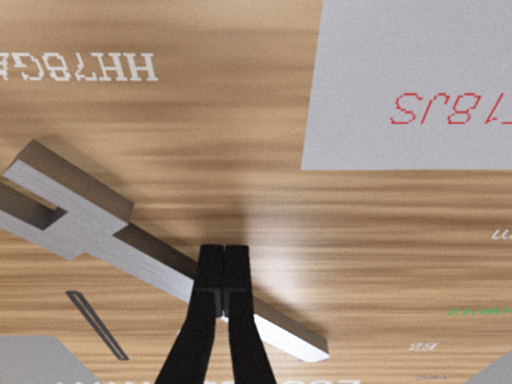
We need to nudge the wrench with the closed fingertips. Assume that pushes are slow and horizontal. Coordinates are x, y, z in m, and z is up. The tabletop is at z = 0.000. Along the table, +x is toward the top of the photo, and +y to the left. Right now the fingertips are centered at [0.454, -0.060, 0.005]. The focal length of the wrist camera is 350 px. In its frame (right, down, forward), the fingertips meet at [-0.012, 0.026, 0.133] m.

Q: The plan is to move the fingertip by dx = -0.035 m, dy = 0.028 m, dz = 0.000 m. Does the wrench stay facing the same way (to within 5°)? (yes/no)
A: no

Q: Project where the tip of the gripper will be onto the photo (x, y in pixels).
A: [167, 304]
